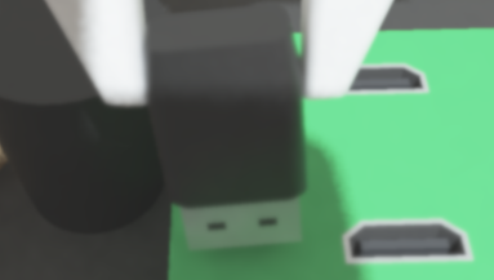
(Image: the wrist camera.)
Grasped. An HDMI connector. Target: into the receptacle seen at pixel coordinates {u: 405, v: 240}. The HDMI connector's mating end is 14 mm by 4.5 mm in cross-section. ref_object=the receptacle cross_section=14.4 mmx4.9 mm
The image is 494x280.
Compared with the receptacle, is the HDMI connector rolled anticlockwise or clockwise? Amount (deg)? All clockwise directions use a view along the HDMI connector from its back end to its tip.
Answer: Anticlockwise, 0.7°
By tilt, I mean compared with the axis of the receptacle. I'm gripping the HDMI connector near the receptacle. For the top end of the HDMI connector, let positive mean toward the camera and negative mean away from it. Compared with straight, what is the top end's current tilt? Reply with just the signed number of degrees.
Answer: -5.5
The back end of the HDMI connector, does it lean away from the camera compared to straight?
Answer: Yes
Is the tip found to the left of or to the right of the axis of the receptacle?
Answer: Left
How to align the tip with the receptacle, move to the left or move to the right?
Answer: Right
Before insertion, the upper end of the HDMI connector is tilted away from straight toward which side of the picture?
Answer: Left
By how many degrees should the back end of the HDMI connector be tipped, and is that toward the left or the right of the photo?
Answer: 5.9°, toward the right.
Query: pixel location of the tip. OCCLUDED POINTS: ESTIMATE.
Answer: [244, 232]
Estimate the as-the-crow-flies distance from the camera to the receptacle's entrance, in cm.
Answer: 10.2 cm
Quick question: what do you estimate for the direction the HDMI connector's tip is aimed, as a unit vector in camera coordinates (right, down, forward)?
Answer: [0.10, 0.76, 0.65]
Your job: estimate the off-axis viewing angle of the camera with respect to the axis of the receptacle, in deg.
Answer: 34.9°
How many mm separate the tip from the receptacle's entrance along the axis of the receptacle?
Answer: 2 mm
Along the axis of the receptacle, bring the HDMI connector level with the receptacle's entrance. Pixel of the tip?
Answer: [244, 241]
